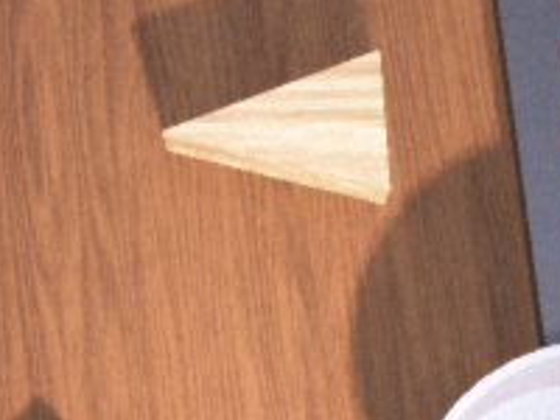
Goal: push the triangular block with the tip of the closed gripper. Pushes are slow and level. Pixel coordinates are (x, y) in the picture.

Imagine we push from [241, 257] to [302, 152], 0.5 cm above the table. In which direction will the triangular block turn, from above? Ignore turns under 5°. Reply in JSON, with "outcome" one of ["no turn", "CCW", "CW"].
{"outcome": "no turn"}
